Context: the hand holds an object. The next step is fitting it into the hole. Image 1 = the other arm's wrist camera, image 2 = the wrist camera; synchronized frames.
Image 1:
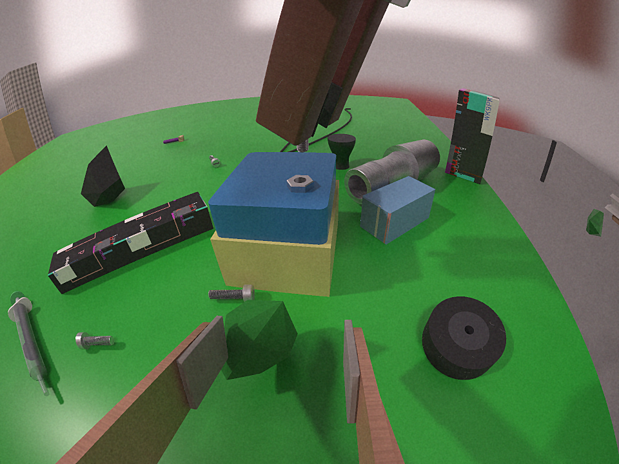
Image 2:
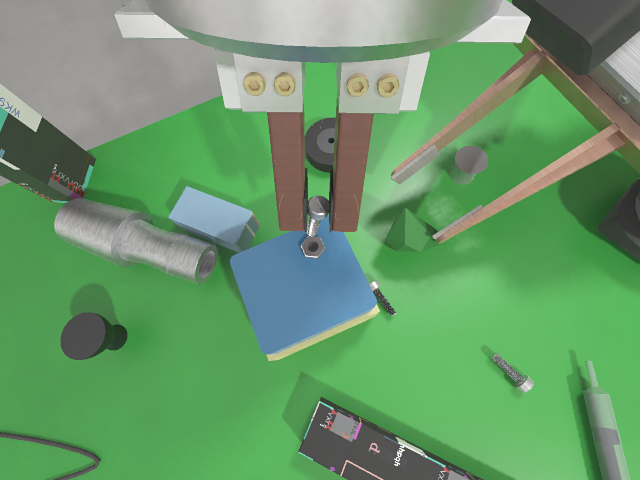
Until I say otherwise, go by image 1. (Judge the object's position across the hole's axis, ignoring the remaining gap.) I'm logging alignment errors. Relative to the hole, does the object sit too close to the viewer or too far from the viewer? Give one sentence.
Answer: It sits too close to the viewer.

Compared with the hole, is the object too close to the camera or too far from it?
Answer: Too close

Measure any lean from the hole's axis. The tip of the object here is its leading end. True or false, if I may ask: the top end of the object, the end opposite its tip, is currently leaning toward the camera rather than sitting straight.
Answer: True

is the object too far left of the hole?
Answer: no

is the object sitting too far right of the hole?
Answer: yes

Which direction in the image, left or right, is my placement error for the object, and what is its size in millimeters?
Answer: Right, 1.8 mm
